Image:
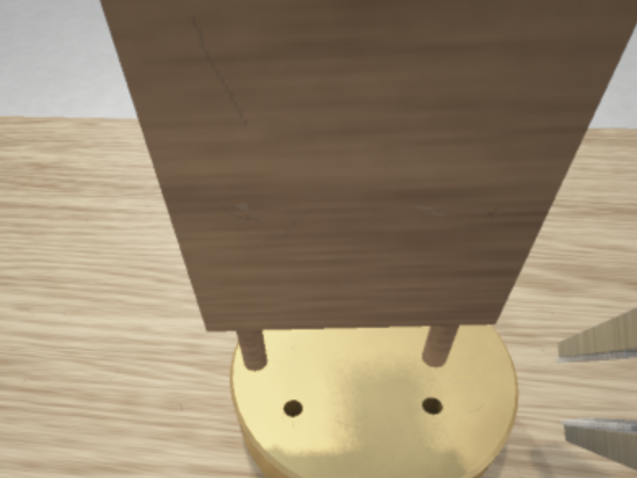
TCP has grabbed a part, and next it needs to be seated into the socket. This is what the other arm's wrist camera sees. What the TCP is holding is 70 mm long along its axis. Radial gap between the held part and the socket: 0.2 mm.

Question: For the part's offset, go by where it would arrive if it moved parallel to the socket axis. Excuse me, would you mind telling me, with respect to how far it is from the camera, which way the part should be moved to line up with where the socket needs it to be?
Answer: Farther from the camera
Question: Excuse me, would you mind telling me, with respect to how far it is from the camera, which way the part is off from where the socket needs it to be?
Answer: Too near the camera
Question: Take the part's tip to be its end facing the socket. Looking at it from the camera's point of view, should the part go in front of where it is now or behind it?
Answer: behind
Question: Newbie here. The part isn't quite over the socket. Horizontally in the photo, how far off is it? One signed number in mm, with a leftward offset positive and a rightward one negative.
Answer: +5.1 mm
